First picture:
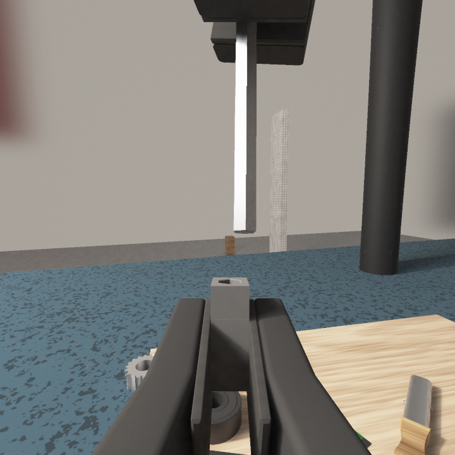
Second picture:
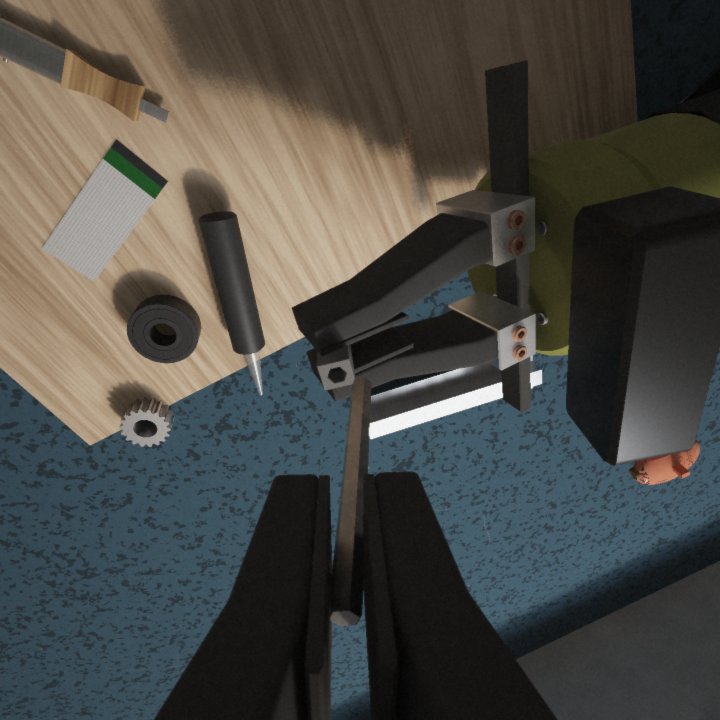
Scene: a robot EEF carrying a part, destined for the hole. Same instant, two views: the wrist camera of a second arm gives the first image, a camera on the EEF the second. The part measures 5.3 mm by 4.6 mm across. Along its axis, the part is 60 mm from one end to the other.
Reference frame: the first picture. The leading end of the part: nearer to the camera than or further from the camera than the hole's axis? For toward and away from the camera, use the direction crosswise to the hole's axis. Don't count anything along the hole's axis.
nearer

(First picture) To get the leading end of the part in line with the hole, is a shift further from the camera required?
yes

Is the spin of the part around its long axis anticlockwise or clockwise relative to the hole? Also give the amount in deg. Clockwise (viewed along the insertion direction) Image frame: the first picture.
anticlockwise, 1 deg

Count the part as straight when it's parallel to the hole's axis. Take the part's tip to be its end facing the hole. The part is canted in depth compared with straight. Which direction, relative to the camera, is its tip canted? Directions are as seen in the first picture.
Toward the camera
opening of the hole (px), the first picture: (229, 281)
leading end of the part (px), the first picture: (244, 232)
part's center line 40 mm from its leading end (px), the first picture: (245, 58)
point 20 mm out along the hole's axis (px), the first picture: (229, 197)
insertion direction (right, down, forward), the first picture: [0.00, 1.00, 0.03]
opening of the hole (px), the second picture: (336, 375)
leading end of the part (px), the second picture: (361, 383)
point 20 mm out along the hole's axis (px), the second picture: (339, 417)
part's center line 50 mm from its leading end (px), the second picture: (349, 555)
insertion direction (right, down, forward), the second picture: [-0.09, -0.52, 0.85]
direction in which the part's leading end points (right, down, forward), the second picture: [0.04, -0.53, 0.85]
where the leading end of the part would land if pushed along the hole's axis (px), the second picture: (358, 360)
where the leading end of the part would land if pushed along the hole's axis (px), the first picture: (244, 288)
